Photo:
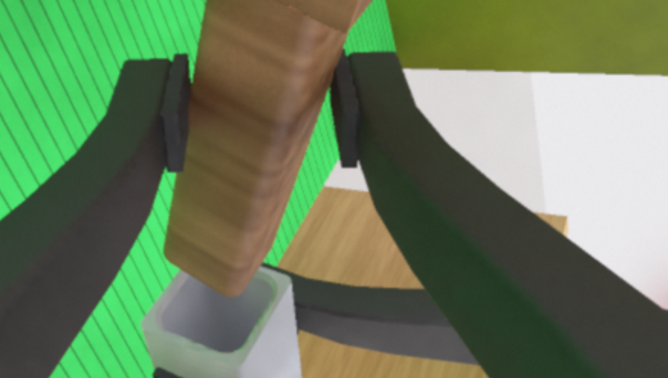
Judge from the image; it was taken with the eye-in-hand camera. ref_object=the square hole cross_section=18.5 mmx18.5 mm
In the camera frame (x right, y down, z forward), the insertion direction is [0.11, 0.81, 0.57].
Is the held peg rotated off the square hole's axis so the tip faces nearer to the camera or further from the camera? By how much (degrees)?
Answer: Further, 12°
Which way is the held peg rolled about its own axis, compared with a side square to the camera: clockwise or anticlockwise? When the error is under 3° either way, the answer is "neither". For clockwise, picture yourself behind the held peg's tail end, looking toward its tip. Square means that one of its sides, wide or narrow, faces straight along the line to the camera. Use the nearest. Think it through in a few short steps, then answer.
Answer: Across its tip, its midline runs from [185, 228] to [252, 268]
Square to the camera, that would run from [180, 238] to [256, 259]
So it's rolled about 18° clockwise
=> Clockwise
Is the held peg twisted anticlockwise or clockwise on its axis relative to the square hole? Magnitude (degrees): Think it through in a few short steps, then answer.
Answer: Across its tip, its midline runs from [185, 228] to [252, 268]
Matched to the square hole, that would run from [184, 229] to [252, 268]
So it's rolled about 1° clockwise
=> Clockwise, 1°
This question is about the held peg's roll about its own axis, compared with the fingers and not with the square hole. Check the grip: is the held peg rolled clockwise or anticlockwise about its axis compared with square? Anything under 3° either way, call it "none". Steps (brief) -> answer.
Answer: Across its tip, its midline runs from [185, 228] to [252, 268]
Square in the fingers, that would run from [179, 244] to [257, 252]
So it's rolled about 29° clockwise
=> Clockwise
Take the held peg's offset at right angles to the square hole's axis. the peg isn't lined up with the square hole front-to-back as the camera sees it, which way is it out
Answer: back, away from the camera
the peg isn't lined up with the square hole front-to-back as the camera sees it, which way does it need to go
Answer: forward, toward the camera
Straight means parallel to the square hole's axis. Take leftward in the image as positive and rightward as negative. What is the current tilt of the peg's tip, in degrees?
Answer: 14°
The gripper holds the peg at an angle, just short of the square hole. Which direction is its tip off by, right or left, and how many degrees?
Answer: Left, 14 degrees
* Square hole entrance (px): [216, 301]
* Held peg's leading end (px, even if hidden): [218, 248]
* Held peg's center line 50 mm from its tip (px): [267, 62]
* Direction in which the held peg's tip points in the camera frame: [-0.17, 0.70, 0.69]
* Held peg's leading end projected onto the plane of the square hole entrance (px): [225, 285]
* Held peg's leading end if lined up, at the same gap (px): [209, 264]
